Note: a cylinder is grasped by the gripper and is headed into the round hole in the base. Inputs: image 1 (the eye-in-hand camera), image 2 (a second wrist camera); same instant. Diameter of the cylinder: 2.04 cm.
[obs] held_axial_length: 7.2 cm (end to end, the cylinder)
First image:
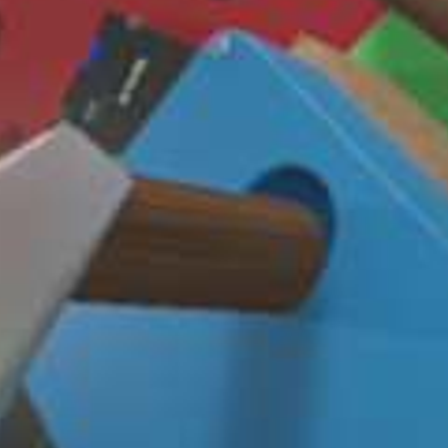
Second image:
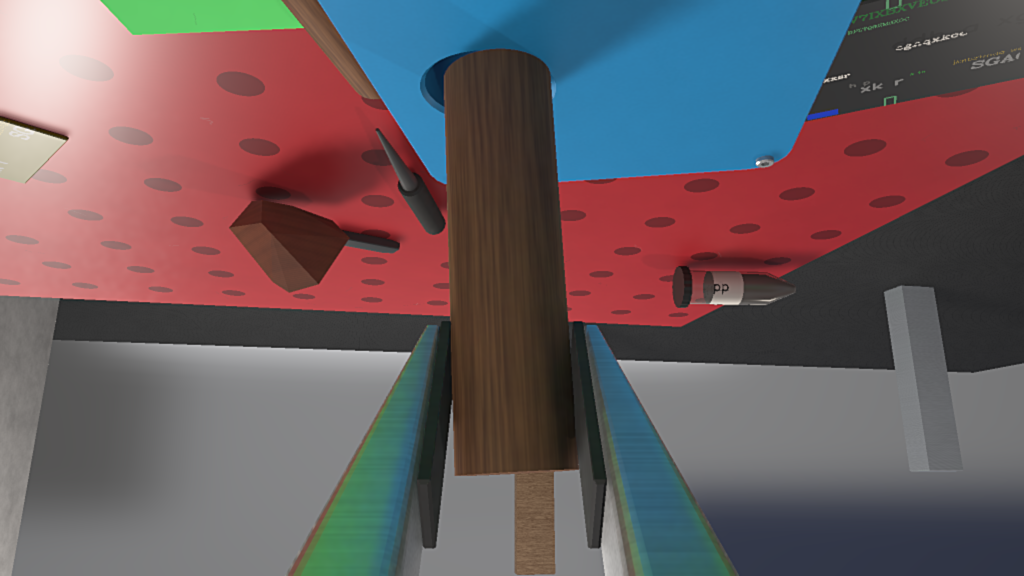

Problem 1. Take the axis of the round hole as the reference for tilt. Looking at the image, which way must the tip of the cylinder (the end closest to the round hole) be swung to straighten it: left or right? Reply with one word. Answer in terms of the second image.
right
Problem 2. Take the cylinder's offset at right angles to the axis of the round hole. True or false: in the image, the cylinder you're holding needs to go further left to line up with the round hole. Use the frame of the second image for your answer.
True
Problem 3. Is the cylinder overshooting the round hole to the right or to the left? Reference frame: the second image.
right
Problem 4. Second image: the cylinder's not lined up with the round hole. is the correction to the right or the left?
to the left
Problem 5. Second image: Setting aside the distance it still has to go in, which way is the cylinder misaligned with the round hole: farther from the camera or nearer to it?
Nearer
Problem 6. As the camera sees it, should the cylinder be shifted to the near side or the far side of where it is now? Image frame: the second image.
the far side
